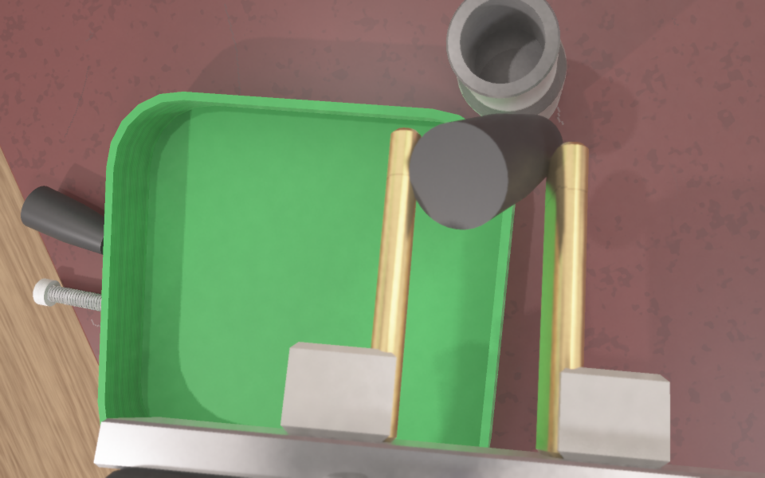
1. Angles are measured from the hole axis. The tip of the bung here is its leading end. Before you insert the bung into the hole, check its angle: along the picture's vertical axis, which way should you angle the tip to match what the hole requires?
Down
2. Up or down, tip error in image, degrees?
Up 9°
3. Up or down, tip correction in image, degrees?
Down 9°
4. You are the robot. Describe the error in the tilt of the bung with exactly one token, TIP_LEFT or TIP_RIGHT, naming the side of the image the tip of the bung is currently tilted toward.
TIP_RIGHT
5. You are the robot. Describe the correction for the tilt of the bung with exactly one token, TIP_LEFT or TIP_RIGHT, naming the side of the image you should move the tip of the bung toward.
TIP_LEFT
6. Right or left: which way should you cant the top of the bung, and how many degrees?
Right, 19 degrees
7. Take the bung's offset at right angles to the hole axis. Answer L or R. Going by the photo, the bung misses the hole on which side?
R
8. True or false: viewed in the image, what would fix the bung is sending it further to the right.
False
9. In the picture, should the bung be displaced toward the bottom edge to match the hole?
No
